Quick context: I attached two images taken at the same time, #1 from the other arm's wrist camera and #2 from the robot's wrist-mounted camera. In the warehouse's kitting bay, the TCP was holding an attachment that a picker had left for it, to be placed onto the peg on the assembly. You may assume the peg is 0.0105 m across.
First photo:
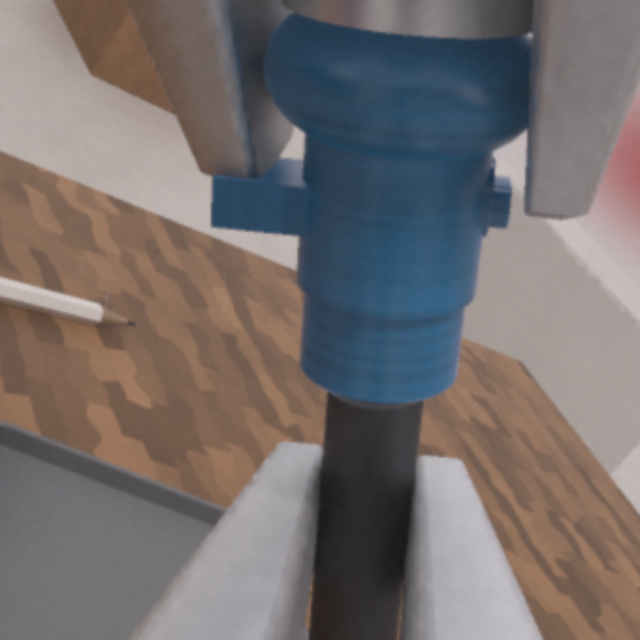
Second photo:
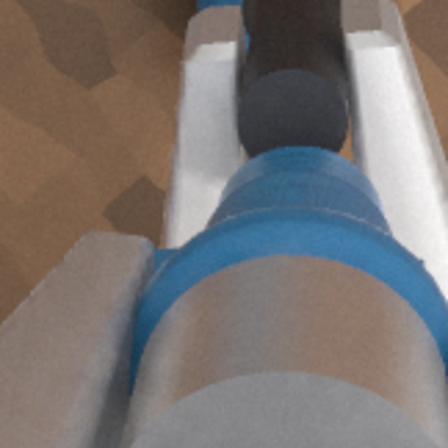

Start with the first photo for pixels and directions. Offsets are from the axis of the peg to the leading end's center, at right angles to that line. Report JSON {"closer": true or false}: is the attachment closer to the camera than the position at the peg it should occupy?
{"closer": true}
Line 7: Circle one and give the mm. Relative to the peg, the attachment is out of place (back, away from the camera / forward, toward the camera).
Forward, toward the camera, 8.0 mm
